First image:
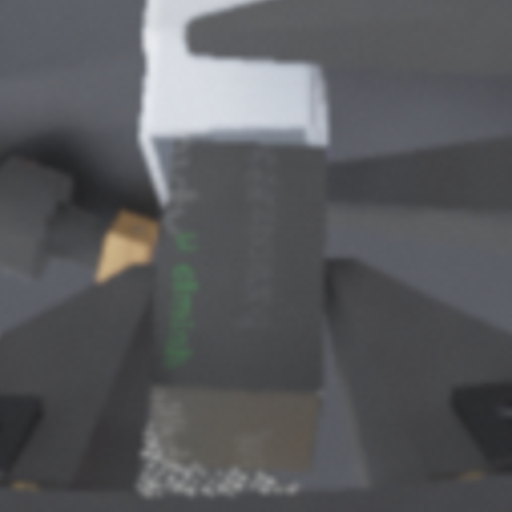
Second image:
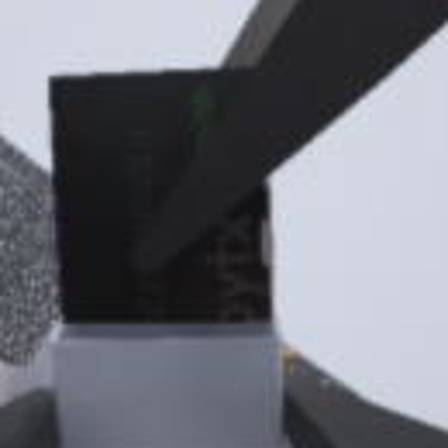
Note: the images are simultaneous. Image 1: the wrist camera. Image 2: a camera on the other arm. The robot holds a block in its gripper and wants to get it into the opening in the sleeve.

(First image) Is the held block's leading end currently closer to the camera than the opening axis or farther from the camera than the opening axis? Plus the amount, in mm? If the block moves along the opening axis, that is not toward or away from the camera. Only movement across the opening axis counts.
Closer, 1.8 mm

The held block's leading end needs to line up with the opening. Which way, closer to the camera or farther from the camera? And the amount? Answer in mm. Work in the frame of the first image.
Farther, 1.8 mm

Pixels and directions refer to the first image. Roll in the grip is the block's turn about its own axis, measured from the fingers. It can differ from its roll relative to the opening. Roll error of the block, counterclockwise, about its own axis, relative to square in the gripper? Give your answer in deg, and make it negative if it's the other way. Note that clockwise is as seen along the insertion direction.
0.0

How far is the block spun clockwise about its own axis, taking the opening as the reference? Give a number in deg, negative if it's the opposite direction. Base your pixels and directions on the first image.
6.2

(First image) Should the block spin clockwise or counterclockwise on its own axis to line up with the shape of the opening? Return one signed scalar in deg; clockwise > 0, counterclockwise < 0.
-6.2
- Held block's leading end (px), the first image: (251, 202)
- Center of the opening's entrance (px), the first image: (240, 196)
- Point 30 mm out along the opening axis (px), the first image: (238, 330)
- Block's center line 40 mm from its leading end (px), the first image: (238, 389)
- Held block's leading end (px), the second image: (174, 308)
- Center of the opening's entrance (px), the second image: (167, 316)
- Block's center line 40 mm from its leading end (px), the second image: (165, 115)
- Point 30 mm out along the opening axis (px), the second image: (161, 176)
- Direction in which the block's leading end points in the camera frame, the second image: [0.04, 1.00, -0.01]
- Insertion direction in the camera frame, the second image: [0.04, 1.00, 0.04]
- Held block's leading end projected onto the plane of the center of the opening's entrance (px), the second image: (174, 319)
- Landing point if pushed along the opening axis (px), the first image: (251, 191)
